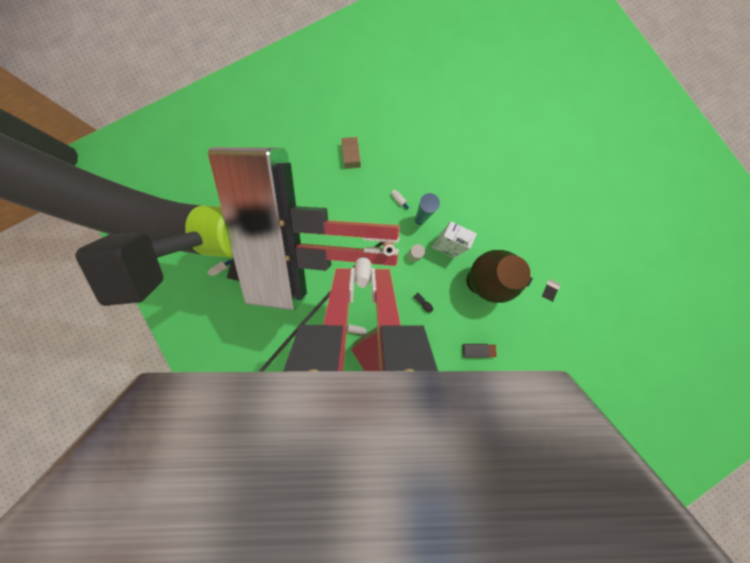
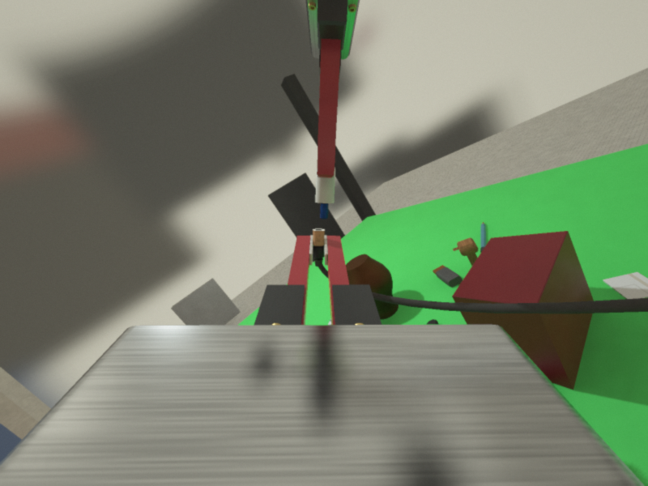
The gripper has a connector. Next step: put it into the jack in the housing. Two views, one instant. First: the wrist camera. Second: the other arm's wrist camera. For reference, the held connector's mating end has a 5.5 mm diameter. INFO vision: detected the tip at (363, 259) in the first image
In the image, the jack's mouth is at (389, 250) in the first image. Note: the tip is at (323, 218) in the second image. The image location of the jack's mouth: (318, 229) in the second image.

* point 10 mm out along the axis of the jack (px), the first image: (390, 254)
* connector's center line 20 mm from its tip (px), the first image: (362, 270)
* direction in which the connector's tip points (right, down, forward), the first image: [-0.04, -0.48, 0.88]
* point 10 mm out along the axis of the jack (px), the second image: (318, 217)
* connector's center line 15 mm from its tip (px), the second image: (324, 196)
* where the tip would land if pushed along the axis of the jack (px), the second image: (323, 235)
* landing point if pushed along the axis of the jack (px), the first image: (363, 254)
